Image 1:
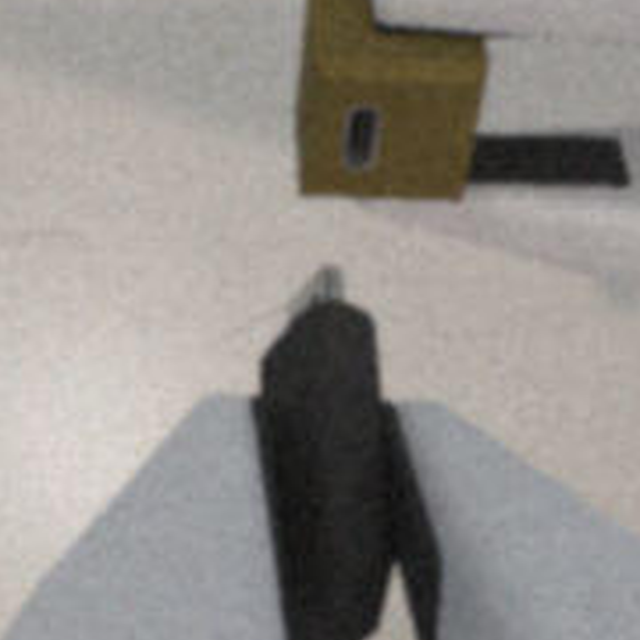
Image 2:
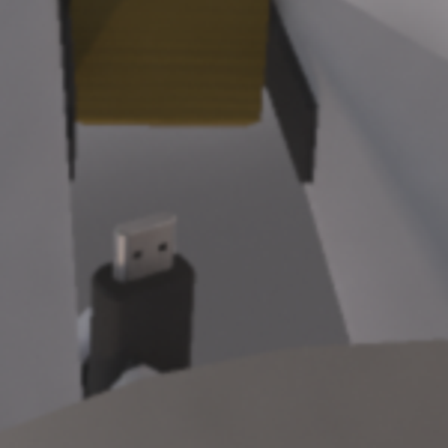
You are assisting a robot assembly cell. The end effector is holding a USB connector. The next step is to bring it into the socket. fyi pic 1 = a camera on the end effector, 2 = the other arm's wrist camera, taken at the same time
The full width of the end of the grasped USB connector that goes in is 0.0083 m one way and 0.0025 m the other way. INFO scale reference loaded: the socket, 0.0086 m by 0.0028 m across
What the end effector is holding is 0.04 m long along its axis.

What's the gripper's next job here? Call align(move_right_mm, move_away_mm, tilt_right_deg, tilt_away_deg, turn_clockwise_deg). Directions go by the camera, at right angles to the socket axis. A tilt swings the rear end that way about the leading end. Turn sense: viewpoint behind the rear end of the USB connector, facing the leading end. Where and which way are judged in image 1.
align(6.1, 0.1, 0, 0, -28)
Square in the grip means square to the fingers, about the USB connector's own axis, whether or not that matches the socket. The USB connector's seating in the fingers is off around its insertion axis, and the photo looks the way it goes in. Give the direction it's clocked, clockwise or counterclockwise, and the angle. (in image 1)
clockwise, 28°
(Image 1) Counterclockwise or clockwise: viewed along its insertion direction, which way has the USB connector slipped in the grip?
It has slipped clockwise in the grip.
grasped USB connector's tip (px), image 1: (313, 289)
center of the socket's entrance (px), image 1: (360, 137)
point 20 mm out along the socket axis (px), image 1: (372, 267)
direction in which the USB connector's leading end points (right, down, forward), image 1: [0.05, -0.69, 0.72]
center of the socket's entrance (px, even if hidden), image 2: (149, 78)
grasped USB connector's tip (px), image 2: (145, 222)
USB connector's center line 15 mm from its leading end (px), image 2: (141, 326)
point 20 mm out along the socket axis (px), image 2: (143, 230)
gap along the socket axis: 22.7 mm
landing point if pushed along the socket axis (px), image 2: (152, 54)
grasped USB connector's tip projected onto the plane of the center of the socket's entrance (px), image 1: (305, 141)
